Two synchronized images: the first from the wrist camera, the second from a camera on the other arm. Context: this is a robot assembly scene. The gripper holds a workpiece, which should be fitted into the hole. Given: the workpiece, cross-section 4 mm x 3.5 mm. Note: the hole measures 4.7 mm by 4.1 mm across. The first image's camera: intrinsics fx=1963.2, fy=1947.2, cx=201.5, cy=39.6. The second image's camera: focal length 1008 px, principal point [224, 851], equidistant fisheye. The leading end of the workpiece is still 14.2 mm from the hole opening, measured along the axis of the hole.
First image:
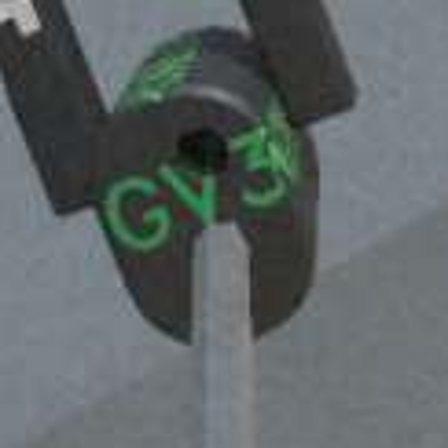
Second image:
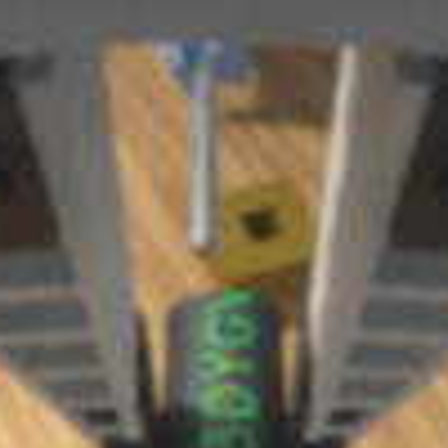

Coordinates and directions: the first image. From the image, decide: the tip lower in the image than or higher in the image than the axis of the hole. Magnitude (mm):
lower, 4 mm
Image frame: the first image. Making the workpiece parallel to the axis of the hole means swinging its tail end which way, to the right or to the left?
left
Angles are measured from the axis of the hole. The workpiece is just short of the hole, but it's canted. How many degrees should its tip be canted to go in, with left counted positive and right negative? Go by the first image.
-3°
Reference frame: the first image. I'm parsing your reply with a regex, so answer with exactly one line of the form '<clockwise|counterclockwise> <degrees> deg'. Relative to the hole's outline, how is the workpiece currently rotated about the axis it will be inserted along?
clockwise 22 deg
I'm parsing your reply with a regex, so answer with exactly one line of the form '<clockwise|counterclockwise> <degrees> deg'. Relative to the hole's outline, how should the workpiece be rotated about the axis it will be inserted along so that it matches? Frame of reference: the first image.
counterclockwise 22 deg
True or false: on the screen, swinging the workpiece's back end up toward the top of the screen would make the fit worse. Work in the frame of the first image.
False
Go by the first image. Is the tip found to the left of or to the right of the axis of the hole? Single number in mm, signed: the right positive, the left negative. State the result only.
2
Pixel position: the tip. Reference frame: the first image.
[220, 243]
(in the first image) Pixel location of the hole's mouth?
[202, 153]
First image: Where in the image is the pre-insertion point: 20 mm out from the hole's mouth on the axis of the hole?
[183, 209]
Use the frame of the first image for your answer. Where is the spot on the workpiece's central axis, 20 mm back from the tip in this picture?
[221, 360]
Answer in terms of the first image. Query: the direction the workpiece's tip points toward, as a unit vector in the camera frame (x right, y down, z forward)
[0.01, -0.28, 0.96]
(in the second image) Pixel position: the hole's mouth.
[207, 312]
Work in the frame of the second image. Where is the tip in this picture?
[203, 251]
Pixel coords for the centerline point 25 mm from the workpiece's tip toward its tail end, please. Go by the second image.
[205, 149]
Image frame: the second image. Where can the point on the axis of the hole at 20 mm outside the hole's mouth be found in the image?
[208, 203]
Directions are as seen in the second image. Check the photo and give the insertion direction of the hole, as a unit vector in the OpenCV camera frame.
[0.00, 1.00, -0.06]
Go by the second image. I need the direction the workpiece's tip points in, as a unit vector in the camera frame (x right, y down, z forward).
[0.00, 0.98, -0.21]
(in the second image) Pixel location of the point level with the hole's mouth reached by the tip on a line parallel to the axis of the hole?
[203, 330]
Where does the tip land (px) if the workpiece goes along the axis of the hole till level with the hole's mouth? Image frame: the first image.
[230, 200]
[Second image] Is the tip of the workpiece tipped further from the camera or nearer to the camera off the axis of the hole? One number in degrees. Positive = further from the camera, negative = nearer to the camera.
-9
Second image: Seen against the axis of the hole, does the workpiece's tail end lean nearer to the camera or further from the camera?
further
